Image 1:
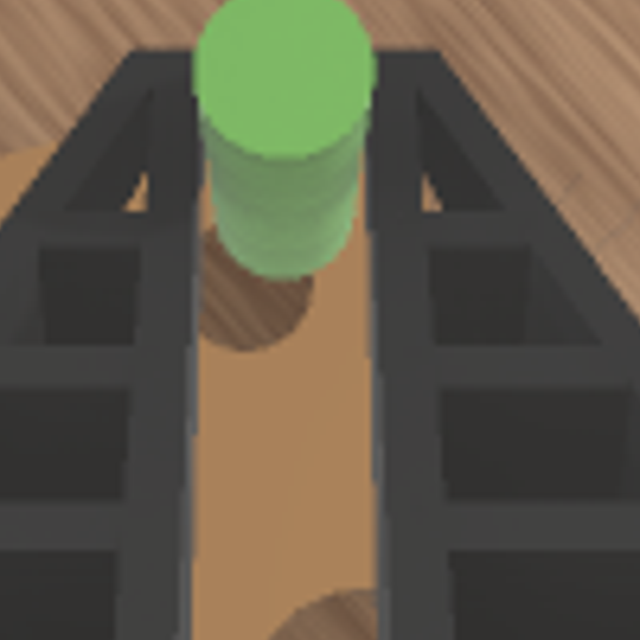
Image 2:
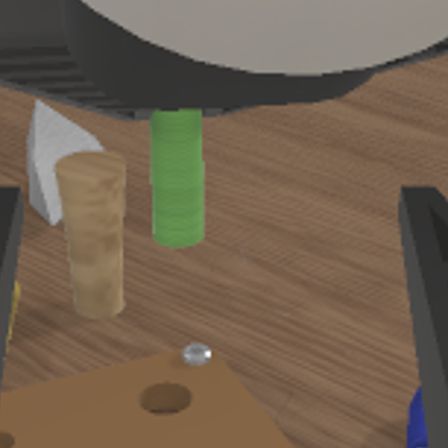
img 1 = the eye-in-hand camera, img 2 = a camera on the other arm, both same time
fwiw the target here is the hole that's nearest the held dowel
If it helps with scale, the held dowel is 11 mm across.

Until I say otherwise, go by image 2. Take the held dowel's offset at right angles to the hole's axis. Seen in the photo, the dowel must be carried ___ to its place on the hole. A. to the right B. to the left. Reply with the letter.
B
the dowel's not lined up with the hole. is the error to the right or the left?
to the right
